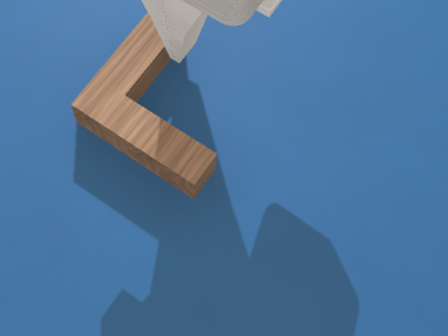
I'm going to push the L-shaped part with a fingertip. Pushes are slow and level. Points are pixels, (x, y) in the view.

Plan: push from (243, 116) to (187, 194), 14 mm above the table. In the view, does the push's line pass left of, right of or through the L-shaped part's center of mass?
Right of it

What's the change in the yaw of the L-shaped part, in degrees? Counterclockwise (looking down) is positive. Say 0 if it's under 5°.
-28
